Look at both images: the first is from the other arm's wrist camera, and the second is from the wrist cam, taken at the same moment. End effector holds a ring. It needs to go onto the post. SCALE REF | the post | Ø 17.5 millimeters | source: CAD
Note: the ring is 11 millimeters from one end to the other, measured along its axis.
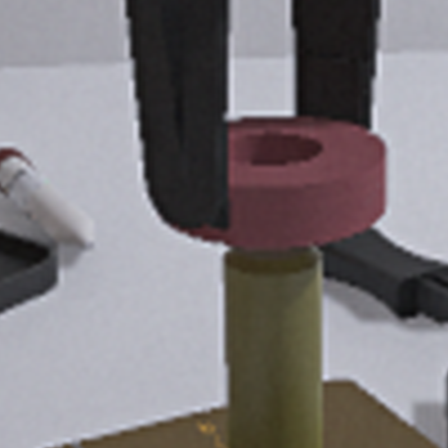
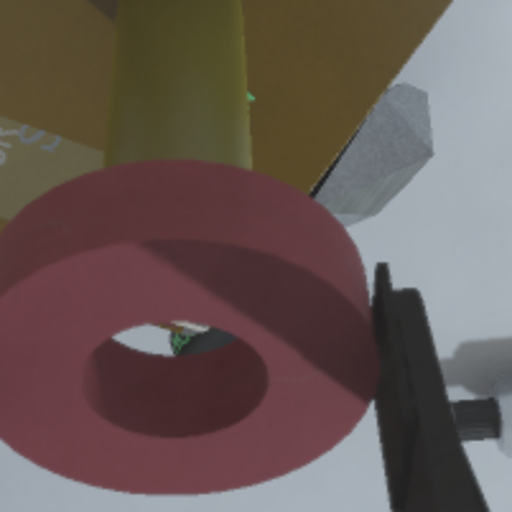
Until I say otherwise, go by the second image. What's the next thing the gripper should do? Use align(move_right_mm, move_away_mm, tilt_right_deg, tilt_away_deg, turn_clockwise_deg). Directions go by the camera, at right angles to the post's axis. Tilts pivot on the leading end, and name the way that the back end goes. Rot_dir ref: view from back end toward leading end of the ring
align(0.0, 0.0, 0, 0, 0)
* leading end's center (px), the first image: (271, 206)
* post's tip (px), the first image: (271, 246)
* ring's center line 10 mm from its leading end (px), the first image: (270, 151)
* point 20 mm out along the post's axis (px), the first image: (270, 136)
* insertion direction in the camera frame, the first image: [0.02, 0.93, 0.38]
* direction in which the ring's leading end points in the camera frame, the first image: [0.02, 0.93, 0.38]
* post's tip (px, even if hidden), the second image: (176, 249)
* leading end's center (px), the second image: (176, 300)
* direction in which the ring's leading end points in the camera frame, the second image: [-0.04, -0.65, 0.76]
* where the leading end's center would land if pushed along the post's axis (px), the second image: (176, 249)
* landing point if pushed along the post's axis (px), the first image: (271, 246)
